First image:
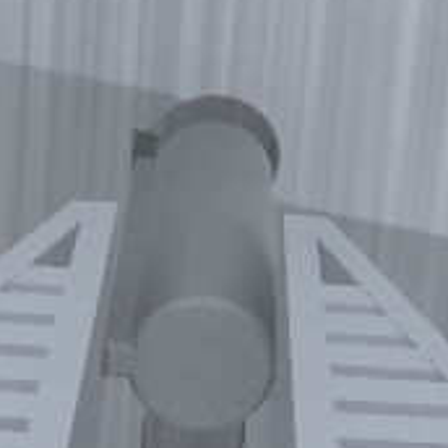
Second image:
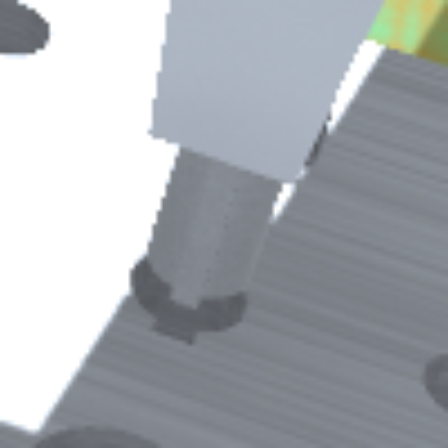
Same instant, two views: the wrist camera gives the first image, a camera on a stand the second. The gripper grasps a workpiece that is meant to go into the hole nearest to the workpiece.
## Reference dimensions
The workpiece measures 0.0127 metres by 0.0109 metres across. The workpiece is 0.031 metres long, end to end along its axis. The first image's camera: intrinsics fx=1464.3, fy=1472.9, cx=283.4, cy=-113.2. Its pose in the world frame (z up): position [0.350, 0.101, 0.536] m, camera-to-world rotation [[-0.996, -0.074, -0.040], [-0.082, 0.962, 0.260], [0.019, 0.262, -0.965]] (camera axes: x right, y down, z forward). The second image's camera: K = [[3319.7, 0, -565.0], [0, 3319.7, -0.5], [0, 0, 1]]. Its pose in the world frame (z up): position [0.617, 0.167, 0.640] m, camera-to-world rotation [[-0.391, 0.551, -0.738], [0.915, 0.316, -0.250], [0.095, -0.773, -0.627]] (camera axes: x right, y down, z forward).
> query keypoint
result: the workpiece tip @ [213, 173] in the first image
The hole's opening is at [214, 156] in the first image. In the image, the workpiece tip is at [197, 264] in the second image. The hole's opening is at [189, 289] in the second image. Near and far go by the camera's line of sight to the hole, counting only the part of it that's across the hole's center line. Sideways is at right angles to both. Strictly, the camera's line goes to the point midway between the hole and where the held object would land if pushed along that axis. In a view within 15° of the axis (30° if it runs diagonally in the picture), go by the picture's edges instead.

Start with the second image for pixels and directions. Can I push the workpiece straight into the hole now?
Yes. It's lined up and straight, so slide it straight in.
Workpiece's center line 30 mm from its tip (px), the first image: [202, 360]
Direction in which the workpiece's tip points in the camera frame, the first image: [-0.02, -0.26, 0.96]
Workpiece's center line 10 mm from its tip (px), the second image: [221, 193]
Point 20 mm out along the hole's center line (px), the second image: [236, 145]
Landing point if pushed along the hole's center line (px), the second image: [189, 289]
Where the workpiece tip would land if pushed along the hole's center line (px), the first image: [214, 156]
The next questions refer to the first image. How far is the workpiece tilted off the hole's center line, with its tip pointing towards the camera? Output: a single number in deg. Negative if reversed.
0
